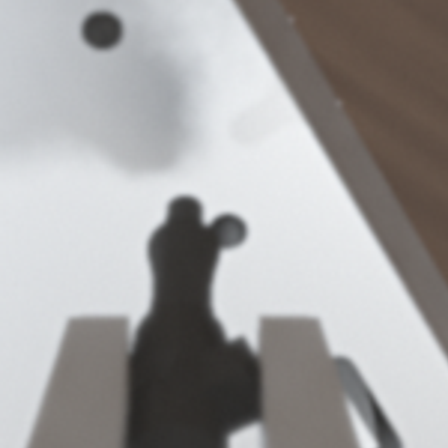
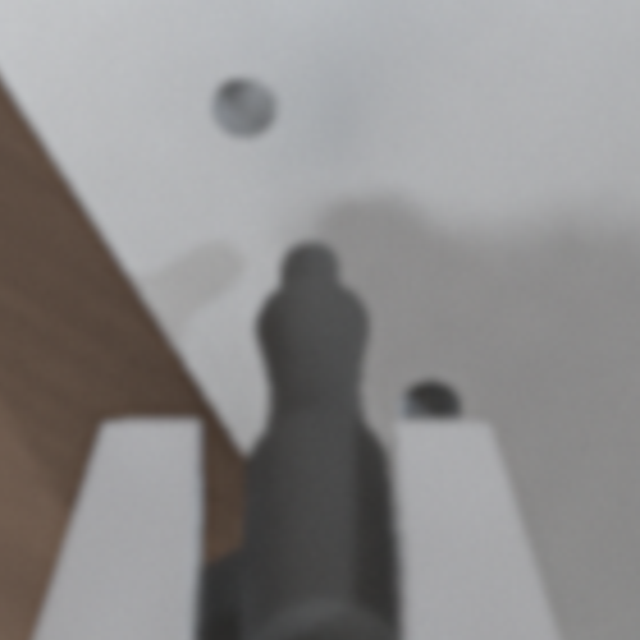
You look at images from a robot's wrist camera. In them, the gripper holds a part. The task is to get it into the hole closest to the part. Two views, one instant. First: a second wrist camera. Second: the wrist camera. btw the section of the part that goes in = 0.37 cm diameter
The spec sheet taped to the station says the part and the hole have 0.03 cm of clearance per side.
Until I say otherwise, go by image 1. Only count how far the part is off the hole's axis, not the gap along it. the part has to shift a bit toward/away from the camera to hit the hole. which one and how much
away, 6.7 mm
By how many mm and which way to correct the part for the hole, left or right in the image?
4.0 mm right
